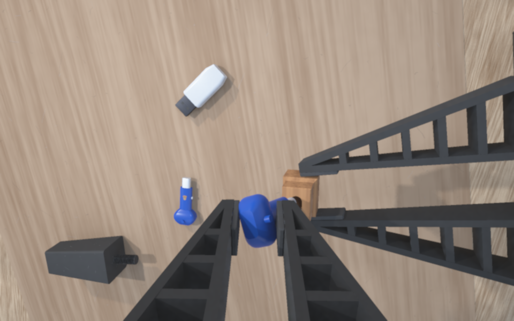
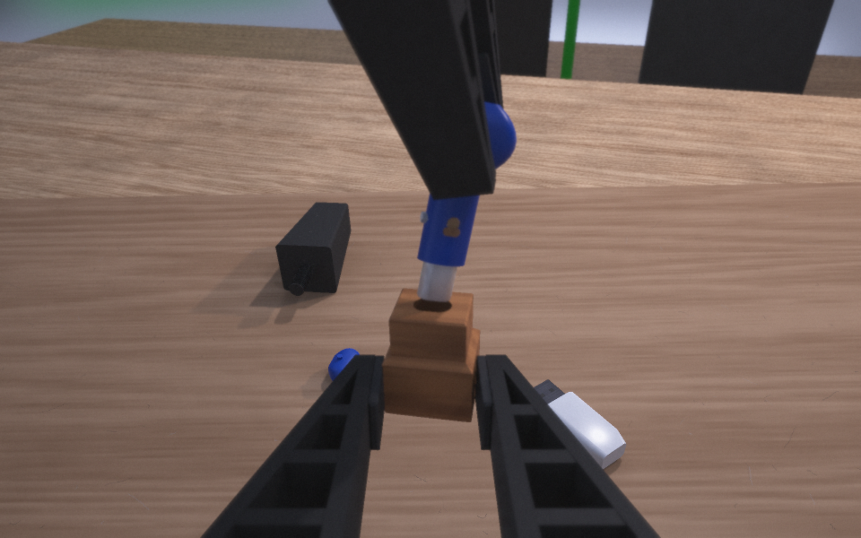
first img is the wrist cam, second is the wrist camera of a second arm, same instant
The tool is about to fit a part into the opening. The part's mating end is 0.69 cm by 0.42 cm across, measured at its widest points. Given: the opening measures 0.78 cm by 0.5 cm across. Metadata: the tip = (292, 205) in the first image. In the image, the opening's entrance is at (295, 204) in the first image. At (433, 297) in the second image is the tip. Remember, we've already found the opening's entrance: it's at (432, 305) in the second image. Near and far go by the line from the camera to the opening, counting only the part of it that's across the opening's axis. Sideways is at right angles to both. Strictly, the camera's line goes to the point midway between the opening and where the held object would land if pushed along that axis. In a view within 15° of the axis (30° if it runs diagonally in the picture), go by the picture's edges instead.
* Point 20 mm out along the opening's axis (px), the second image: (431, 212)
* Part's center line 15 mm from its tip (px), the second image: (448, 225)

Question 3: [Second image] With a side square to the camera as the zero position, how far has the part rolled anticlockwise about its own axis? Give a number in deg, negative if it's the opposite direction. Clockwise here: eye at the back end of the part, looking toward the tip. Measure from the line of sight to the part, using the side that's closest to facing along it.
+17
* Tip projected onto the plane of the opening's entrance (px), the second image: (433, 301)

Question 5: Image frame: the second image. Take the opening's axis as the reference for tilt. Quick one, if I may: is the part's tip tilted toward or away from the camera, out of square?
Toward

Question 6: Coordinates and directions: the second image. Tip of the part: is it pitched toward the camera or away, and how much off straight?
Toward, 11°
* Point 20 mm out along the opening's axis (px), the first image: (287, 223)
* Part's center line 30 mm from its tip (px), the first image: (260, 219)

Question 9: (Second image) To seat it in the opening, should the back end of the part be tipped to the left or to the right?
left

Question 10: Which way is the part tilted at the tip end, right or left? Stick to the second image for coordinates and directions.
Left
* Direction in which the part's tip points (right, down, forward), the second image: [-0.19, 0.94, 0.29]

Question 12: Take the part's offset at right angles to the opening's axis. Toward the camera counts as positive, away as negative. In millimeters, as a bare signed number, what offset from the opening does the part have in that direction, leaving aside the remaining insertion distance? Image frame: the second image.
-1

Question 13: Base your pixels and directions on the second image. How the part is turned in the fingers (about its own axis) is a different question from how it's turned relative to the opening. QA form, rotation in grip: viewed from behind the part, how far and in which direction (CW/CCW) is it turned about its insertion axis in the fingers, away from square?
18° CCW

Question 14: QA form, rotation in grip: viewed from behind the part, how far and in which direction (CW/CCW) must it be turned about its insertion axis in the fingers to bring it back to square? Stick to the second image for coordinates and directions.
18° CW

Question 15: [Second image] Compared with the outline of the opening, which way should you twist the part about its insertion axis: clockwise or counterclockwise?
Twist it clockwise.

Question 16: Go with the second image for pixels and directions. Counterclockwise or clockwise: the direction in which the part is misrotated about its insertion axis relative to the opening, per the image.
counterclockwise
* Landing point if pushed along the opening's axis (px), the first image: (292, 204)
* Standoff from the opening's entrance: 1 mm

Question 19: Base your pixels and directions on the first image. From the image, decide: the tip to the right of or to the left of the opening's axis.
Left

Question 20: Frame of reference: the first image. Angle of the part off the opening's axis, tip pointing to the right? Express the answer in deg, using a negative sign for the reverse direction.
+15
